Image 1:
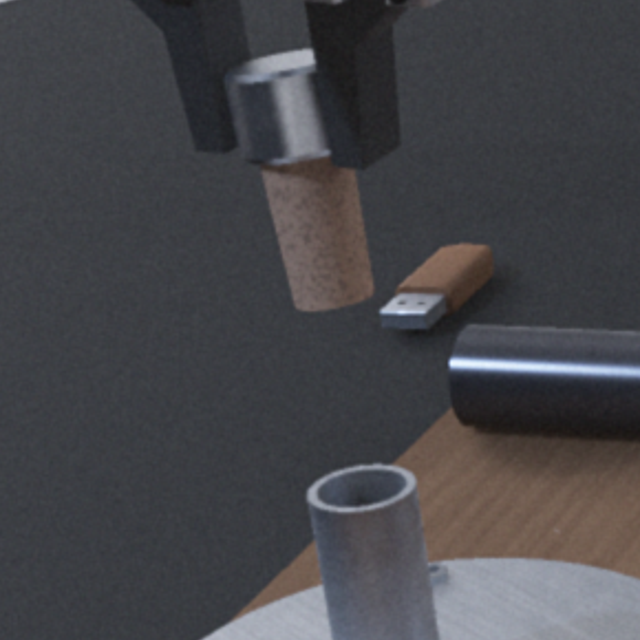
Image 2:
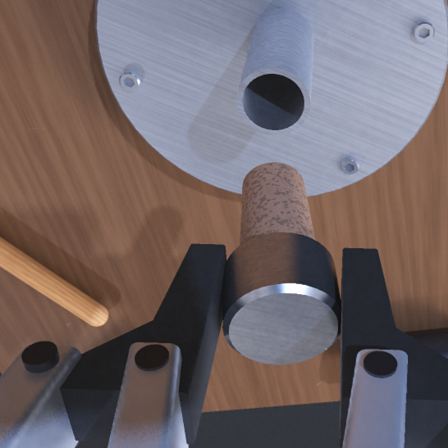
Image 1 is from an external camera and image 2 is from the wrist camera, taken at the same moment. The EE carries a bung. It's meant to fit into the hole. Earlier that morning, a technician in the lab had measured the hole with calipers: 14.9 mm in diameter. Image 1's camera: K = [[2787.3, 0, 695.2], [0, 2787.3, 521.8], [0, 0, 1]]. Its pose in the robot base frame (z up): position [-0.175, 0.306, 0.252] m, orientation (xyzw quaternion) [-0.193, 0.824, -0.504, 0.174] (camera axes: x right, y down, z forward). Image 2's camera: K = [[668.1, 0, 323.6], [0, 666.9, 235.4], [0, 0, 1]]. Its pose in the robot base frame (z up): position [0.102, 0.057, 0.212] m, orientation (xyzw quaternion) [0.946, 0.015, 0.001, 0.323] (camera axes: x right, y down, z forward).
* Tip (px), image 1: (334, 298)
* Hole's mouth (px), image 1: (361, 487)
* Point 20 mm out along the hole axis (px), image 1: (343, 374)
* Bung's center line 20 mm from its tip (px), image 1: (309, 176)
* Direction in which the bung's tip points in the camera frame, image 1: [0.16, 0.93, 0.33]
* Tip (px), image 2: (273, 187)
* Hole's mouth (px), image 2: (273, 102)
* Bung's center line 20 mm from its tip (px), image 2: (278, 253)
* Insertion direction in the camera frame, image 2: [0.01, -0.61, 0.79]
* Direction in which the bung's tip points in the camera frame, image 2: [-0.10, -0.66, 0.74]
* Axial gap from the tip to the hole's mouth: 31.5 mm
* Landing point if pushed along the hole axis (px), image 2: (282, 115)
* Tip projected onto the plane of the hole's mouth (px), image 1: (363, 477)

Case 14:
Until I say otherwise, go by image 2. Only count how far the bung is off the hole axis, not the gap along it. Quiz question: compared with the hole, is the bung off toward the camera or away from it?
Away from it

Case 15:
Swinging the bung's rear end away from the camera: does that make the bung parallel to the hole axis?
No

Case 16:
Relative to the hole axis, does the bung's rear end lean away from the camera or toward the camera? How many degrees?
3 deg away

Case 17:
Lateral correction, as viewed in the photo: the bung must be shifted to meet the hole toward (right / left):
Left

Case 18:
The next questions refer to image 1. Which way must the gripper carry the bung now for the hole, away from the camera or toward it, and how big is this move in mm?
Toward the camera, 3.9 mm.
